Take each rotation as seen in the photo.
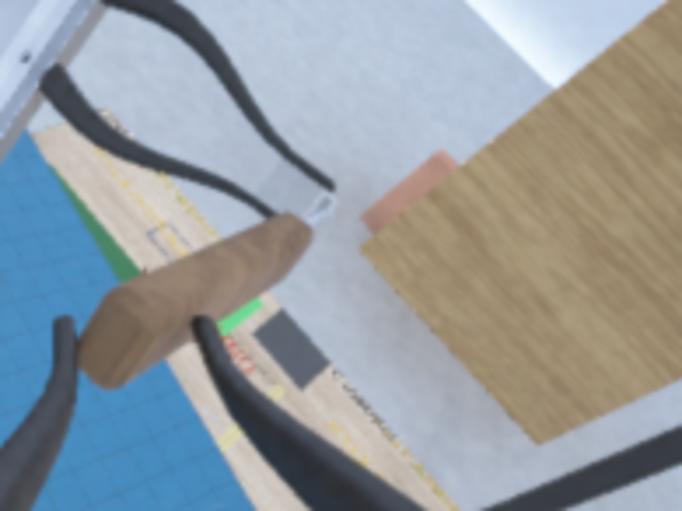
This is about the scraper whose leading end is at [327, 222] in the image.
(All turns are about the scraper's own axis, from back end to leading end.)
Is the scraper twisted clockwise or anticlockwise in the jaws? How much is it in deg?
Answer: 32° clockwise
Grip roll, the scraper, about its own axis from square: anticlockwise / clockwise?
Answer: Clockwise
